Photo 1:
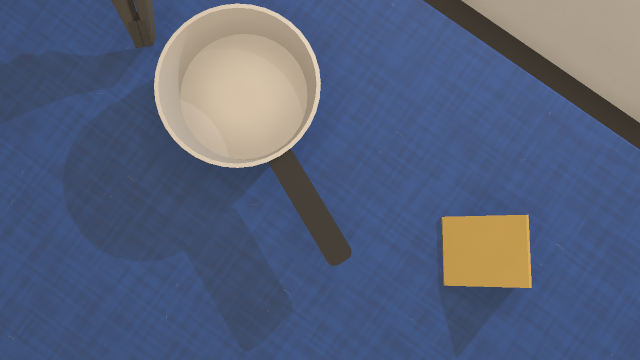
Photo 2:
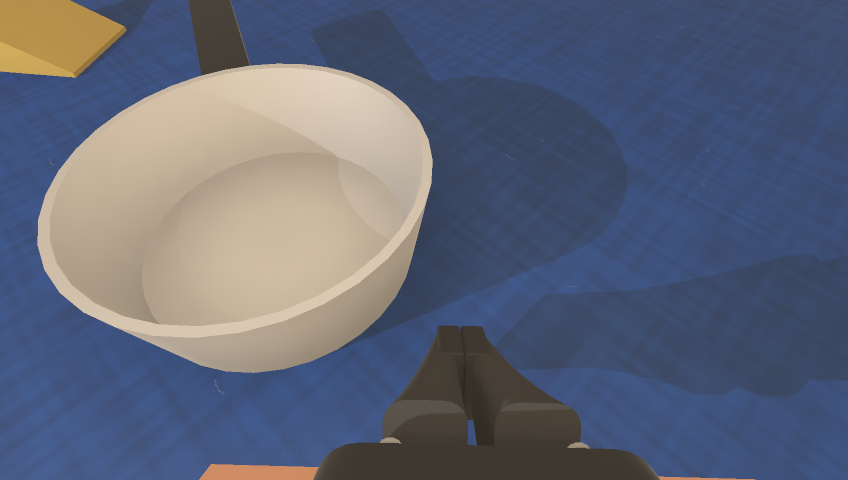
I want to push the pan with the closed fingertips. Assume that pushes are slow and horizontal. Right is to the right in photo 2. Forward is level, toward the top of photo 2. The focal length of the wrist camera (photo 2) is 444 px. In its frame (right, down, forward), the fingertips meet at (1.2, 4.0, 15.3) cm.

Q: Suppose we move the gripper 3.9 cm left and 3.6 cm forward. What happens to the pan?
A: It slides along with almost no turn.
